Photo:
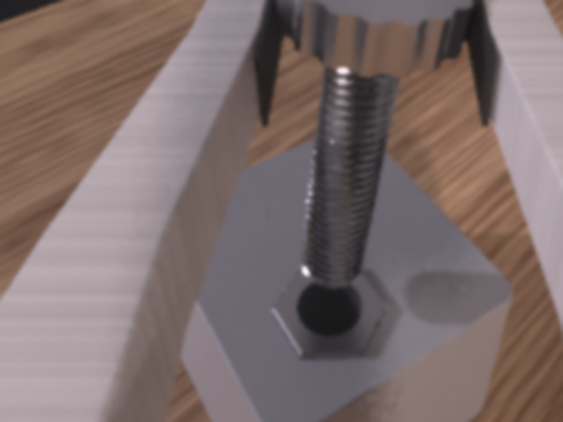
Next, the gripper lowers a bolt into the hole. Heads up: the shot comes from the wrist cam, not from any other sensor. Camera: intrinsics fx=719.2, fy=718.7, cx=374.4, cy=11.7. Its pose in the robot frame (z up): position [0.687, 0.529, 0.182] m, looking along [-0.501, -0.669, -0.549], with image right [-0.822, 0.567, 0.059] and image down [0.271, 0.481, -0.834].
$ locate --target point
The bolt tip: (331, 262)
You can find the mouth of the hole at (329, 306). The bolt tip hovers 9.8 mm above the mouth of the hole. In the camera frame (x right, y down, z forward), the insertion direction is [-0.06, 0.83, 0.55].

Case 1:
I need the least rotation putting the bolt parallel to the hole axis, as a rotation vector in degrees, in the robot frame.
[2, 4, 0]

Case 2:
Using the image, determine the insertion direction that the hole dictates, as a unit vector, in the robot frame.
[0.00, 0.00, -1.00]

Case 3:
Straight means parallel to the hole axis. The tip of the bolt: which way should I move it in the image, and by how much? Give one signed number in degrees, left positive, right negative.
-4°

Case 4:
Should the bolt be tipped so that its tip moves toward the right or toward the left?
Its tip should move toward the right.

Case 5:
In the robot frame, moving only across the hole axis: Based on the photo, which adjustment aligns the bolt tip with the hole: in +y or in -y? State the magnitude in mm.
+y, 4.5 mm

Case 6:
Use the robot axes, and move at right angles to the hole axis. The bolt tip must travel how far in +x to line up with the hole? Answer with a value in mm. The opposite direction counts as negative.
3.0

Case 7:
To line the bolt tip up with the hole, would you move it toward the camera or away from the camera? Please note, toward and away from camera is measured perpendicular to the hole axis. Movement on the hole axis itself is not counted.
toward

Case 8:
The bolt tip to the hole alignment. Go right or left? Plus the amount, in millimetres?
0.0 mm
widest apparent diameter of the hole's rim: 66 px
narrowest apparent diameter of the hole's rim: 59 px
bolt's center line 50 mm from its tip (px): (355, 111)
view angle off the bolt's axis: 38°
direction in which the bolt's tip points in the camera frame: [-0.13, 0.83, 0.54]
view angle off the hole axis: 34°
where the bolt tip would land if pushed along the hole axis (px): (330, 287)
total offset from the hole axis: 5.4 mm
